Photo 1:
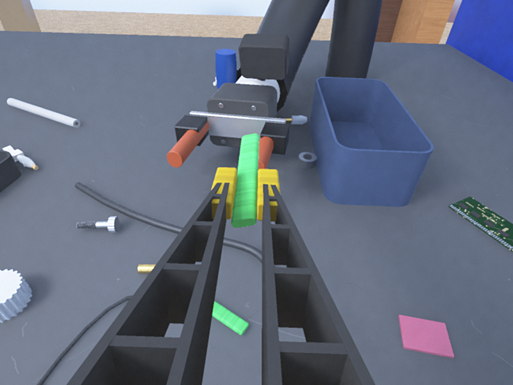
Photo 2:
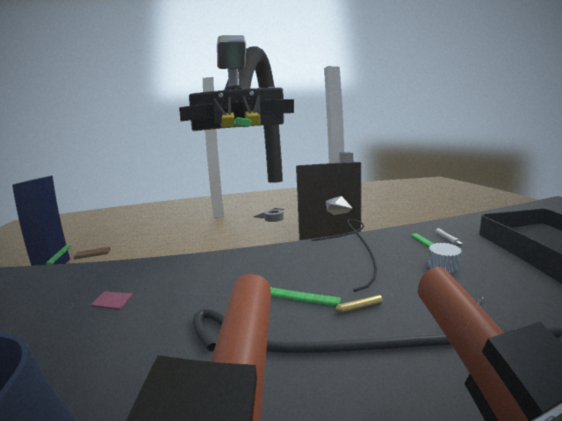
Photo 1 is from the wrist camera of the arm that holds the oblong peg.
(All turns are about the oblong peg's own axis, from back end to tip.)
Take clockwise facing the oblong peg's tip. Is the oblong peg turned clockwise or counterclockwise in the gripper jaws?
clockwise
